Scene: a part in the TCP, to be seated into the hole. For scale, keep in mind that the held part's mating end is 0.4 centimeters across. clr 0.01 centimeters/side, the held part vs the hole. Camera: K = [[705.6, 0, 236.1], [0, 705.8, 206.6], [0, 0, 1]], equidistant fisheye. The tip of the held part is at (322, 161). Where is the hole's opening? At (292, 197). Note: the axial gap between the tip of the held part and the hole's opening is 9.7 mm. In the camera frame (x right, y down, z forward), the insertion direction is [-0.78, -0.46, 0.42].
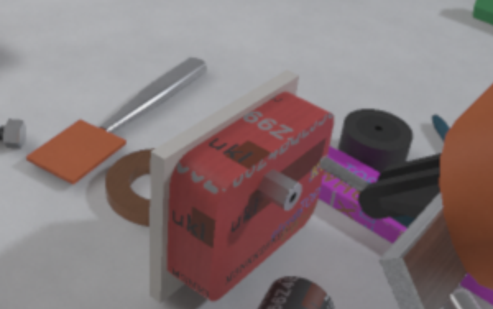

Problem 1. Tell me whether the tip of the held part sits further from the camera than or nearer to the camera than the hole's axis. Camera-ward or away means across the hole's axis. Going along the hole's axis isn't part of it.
Nearer
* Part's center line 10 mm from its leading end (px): (348, 177)
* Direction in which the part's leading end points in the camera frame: [-0.79, -0.52, 0.33]
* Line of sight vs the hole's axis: 69°
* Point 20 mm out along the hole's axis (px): (342, 225)
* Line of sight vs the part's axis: 74°
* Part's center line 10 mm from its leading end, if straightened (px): (349, 175)
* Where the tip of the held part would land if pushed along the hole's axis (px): (296, 147)
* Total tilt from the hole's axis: 6°
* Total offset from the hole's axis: 23.0 mm
